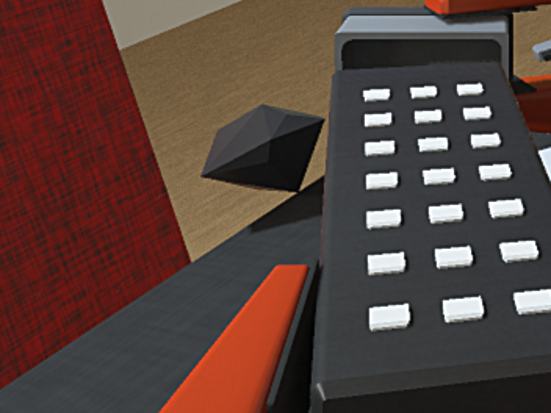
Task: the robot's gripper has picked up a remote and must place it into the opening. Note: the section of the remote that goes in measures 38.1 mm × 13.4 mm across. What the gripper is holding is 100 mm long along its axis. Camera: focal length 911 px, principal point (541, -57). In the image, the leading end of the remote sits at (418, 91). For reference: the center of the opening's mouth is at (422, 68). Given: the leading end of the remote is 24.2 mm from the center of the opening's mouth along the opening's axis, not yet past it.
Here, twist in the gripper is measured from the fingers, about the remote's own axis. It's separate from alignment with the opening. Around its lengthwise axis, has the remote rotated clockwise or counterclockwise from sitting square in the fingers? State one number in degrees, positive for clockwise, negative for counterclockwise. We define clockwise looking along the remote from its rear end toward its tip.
0

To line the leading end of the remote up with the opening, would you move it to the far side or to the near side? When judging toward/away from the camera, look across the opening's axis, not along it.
Far side

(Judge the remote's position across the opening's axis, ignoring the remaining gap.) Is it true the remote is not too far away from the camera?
Yes

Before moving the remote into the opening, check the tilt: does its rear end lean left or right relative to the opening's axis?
Right

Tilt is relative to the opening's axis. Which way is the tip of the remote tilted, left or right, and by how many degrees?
Left, 10 degrees

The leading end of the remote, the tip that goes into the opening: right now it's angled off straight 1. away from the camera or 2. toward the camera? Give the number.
2

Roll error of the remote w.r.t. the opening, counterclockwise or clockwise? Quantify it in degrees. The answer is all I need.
0 deg
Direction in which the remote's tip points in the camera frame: [-0.19, -0.24, 0.95]
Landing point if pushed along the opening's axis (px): (427, 62)
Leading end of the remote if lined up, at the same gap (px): (413, 98)
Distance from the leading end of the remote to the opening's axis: 2 mm
